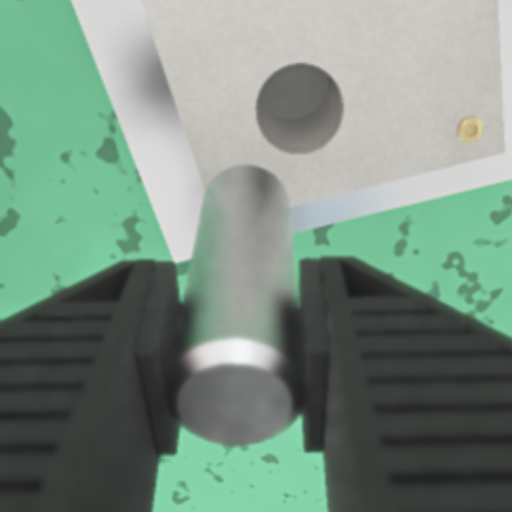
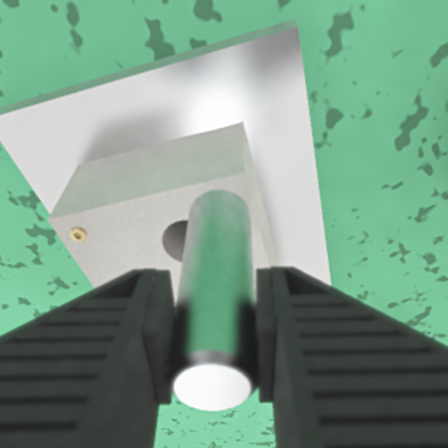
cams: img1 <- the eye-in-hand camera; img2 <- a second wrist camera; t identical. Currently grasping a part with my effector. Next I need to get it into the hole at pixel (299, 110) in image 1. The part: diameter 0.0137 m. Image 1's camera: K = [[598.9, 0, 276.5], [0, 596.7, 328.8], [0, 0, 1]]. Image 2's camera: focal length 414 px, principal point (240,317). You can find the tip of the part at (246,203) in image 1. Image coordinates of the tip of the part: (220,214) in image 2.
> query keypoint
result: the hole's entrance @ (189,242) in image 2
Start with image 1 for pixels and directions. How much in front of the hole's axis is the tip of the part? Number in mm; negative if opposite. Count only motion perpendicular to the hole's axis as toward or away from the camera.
-12.1
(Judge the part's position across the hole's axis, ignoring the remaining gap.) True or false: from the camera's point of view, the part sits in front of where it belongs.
False
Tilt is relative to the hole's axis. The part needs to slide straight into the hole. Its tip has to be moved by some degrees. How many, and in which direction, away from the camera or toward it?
2 degrees, away from the camera.
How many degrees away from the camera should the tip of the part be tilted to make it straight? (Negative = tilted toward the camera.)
2°
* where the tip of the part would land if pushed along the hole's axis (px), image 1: (247,188)
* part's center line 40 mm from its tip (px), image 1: (237,356)
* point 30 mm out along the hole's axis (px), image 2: (177,330)
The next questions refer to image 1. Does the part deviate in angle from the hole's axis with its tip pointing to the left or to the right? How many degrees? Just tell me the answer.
right, 1 degree
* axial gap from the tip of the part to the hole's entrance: 6.5 mm
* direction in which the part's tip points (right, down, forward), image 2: [-0.01, -0.70, 0.71]
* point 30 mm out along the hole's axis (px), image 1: (314,172)
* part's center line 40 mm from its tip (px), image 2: (214,348)
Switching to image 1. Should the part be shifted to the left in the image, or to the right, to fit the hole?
It should be shifted to the right.
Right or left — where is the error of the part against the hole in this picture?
Left
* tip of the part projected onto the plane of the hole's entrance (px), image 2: (220,199)
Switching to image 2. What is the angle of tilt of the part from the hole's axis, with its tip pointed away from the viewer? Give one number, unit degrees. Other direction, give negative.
2
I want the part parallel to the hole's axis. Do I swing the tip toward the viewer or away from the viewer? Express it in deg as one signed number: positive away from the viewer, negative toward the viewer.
-2
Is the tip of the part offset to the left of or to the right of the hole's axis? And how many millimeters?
right, 6.7 mm
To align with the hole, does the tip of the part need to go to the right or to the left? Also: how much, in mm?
left, 6.7 mm
